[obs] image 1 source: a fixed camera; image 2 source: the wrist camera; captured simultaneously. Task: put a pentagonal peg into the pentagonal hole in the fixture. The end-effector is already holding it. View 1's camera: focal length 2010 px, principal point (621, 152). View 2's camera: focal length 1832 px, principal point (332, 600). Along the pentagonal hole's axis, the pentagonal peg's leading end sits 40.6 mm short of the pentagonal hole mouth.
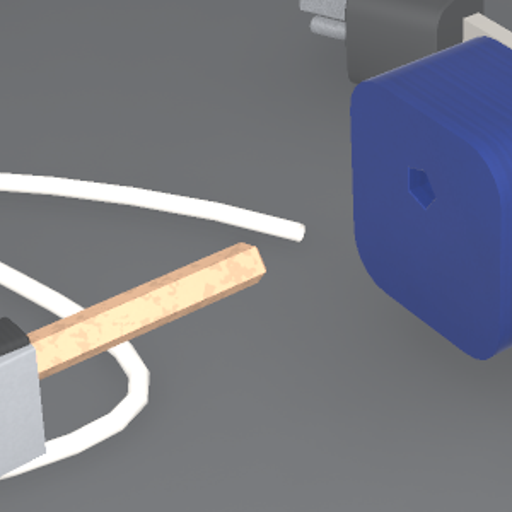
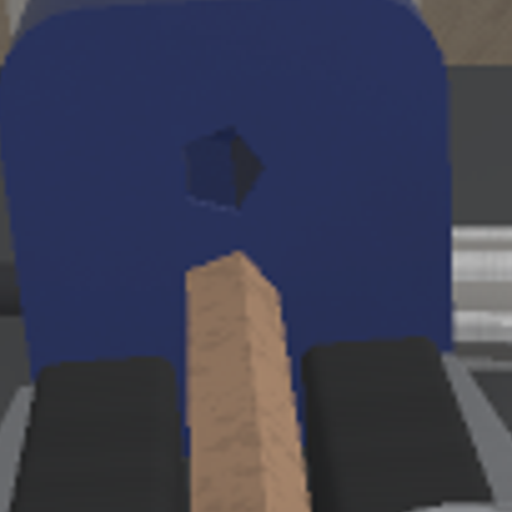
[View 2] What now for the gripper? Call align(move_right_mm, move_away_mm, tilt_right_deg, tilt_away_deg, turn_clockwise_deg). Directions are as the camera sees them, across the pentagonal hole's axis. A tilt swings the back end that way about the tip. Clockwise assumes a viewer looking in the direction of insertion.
align(0.1, -0.2, 0, 0, 0)
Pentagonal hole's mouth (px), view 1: (420, 187)
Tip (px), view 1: (254, 260)
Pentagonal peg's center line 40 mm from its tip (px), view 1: (71, 341)
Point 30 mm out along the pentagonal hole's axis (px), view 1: (300, 240)
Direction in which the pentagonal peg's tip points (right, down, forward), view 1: [0.73, -0.34, 0.59]
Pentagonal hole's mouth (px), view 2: (220, 171)
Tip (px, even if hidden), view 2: (228, 294)
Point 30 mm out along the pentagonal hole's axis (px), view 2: (226, 256)
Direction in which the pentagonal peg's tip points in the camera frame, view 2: [-0.08, -0.48, 0.87]
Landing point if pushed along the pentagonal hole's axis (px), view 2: (219, 173)
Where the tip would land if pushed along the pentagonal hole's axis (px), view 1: (420, 188)
